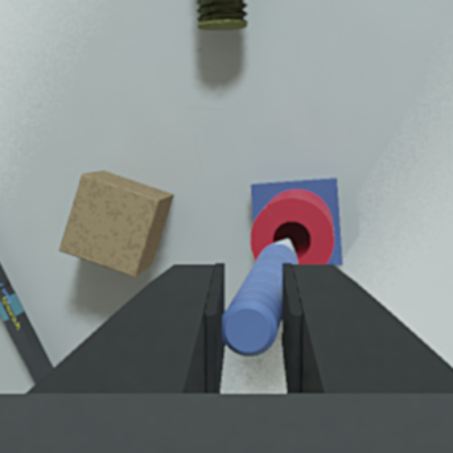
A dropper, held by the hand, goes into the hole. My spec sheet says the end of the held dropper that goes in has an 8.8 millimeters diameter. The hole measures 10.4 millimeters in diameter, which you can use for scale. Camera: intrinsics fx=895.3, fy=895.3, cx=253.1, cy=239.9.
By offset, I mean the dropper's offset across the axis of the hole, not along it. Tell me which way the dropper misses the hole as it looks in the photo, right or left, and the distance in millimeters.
Left, 0.9 millimeters
